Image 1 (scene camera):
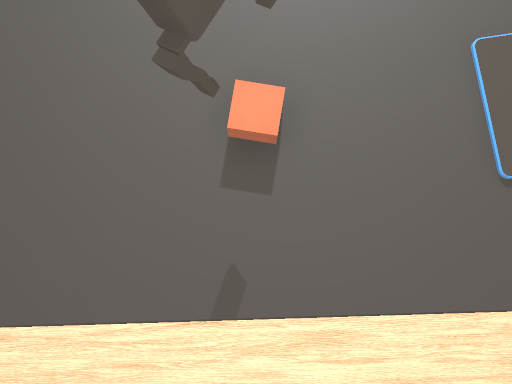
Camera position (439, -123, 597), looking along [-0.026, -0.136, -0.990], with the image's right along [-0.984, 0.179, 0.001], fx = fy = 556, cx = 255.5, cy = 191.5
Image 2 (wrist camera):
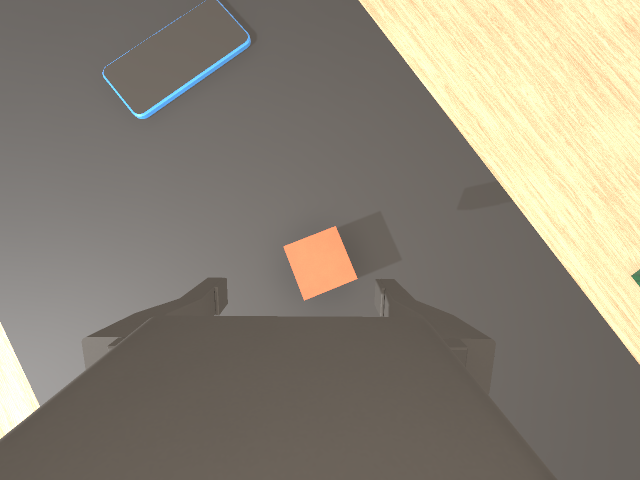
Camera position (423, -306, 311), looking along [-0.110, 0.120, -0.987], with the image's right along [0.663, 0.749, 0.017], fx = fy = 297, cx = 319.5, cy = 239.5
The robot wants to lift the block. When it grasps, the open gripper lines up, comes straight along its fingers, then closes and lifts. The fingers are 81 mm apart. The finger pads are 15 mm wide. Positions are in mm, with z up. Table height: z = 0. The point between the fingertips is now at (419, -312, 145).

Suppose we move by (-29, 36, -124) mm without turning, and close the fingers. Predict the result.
It's held firmly, and lifts cleanly.
